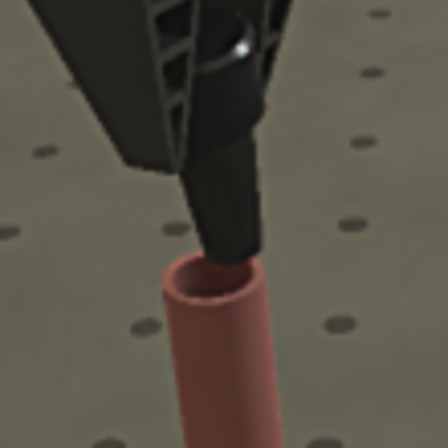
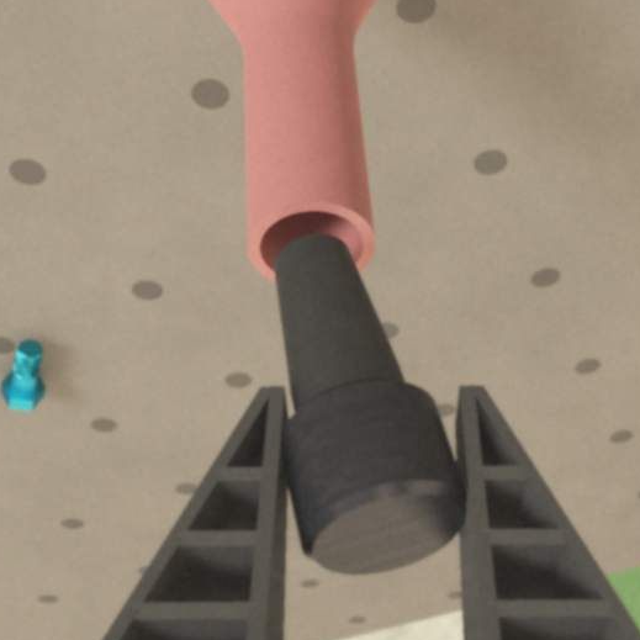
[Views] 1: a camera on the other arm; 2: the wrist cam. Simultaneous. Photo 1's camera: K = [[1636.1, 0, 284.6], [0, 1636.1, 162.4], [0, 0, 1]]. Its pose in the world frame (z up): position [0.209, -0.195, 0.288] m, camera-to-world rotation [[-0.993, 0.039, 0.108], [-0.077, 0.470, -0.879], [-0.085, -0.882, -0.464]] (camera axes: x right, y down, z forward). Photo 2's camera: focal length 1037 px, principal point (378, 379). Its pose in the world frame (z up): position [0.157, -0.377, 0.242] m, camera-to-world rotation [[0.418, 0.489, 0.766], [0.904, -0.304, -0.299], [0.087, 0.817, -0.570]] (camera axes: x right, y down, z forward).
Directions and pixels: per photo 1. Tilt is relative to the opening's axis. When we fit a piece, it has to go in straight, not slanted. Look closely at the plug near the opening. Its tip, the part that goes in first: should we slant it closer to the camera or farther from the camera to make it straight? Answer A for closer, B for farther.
A

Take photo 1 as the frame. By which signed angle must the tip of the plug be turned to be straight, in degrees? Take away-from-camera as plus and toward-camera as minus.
-8°

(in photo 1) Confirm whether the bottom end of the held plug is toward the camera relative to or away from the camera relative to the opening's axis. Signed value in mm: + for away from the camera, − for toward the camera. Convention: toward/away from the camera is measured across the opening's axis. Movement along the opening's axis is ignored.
-3

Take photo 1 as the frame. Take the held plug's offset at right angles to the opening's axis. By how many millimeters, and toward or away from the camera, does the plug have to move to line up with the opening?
3 mm away from the camera.

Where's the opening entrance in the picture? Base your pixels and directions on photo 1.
(213, 275)

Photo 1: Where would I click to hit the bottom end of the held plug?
(233, 246)

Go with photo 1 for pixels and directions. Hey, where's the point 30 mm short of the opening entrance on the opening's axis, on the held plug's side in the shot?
(192, 111)

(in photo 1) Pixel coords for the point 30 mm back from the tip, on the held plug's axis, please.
(202, 92)

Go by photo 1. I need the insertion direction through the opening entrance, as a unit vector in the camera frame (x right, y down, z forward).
[0.09, 0.88, 0.46]

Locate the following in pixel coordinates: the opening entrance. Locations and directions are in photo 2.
(312, 247)

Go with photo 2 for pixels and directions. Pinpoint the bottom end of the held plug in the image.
(312, 261)

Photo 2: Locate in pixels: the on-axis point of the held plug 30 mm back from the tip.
(366, 457)

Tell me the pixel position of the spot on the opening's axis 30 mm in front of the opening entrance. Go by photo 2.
(324, 438)

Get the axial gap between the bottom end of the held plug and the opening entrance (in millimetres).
7 mm

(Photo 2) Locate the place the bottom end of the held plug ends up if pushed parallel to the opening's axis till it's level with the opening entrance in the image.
(309, 223)

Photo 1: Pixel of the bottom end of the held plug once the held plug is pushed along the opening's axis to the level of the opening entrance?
(237, 280)

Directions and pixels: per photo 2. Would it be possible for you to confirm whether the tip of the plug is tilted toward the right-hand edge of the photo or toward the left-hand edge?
It is tilted toward the left-hand edge.

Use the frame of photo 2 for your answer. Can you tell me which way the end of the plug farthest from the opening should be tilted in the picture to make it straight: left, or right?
Left
